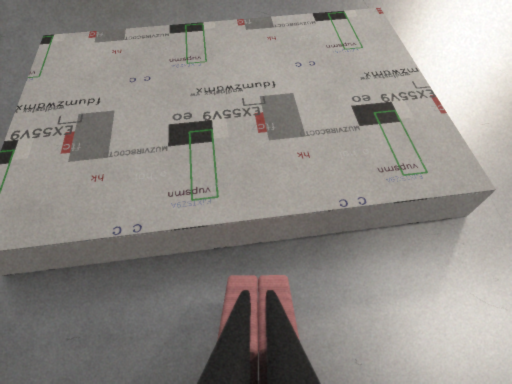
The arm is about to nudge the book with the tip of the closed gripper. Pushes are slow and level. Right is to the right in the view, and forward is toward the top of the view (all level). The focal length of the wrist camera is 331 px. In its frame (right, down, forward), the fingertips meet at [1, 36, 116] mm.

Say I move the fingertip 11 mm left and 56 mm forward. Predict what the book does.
It slides along with almost no turn.

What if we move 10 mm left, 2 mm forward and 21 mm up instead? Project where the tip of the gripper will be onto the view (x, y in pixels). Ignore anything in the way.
[224, 269]
